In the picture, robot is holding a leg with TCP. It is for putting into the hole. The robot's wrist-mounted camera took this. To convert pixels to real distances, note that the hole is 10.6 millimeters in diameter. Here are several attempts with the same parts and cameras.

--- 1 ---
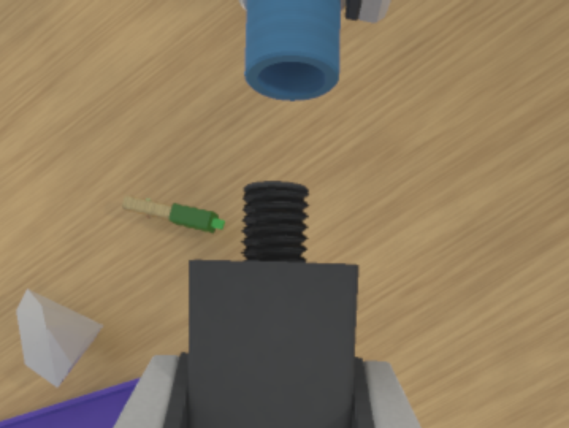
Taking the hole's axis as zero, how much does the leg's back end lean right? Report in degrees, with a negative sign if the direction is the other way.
0
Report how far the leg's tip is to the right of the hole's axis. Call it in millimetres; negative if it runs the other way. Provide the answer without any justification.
-1.9
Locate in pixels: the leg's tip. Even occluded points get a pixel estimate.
(276, 187)

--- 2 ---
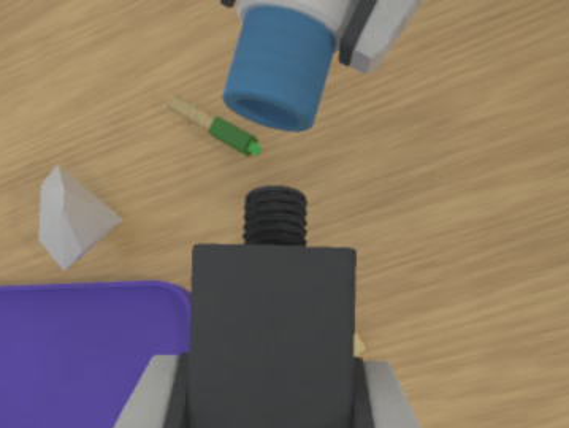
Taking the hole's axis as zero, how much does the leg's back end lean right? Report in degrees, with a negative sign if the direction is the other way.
13
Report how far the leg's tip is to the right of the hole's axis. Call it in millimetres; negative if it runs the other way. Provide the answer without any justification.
4.8
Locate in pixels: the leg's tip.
(275, 198)

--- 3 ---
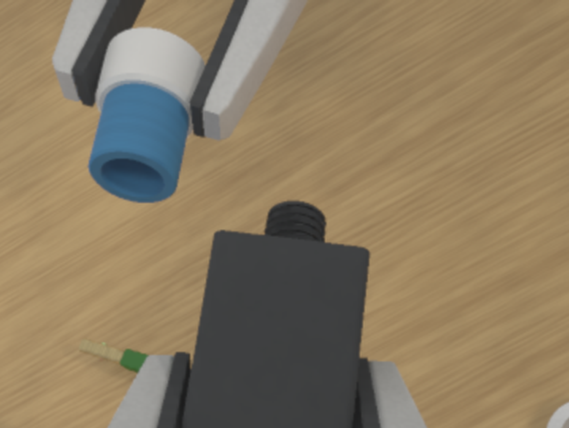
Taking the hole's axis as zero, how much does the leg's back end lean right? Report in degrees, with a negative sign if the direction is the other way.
-1
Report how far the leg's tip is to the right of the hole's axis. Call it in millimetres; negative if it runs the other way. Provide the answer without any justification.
27.4
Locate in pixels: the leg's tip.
(296, 218)

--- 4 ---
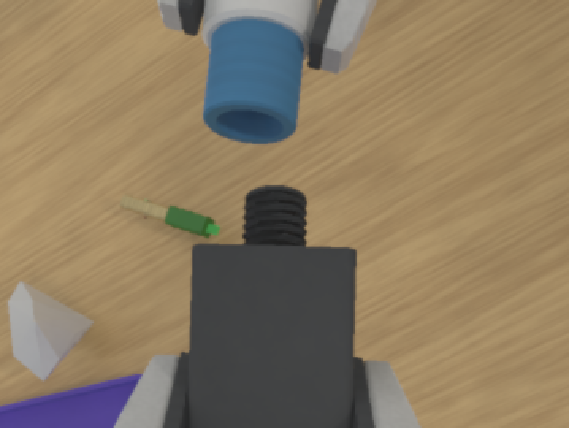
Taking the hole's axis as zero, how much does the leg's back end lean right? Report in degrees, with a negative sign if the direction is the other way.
4
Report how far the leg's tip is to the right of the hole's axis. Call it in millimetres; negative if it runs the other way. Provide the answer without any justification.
5.2
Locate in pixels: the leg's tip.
(275, 198)

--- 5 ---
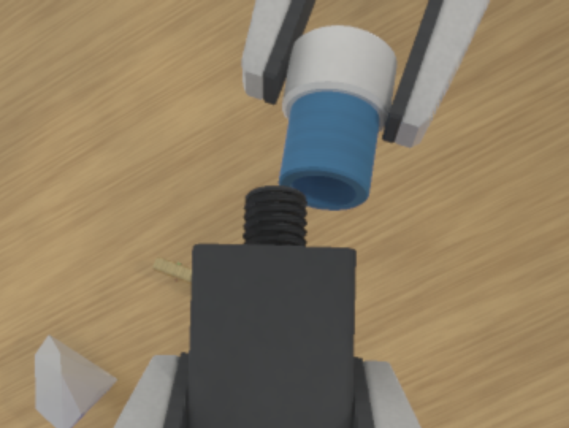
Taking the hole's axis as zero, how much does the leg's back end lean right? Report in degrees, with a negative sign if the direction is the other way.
7
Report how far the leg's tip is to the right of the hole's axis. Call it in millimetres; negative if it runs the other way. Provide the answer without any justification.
-7.2
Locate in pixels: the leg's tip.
(275, 198)

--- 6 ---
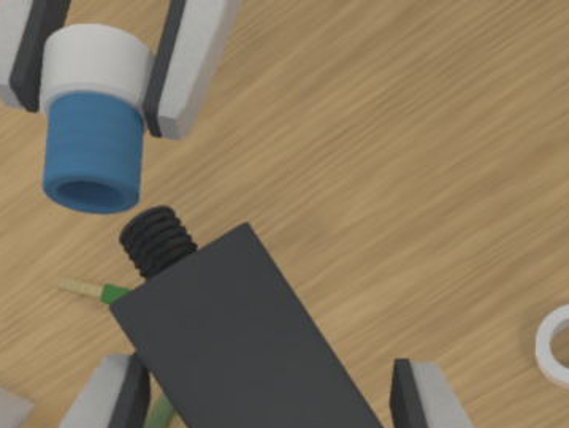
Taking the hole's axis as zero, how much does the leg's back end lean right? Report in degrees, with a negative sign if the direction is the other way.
34
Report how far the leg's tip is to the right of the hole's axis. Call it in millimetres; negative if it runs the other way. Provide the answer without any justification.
8.4
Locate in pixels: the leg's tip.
(145, 224)

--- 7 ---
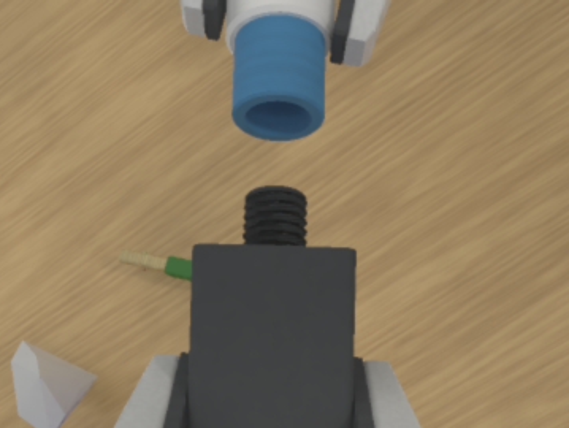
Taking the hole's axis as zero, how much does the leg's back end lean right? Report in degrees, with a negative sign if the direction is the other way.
0
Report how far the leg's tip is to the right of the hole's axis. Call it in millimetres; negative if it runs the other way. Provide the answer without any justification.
0.0
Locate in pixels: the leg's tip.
(275, 198)
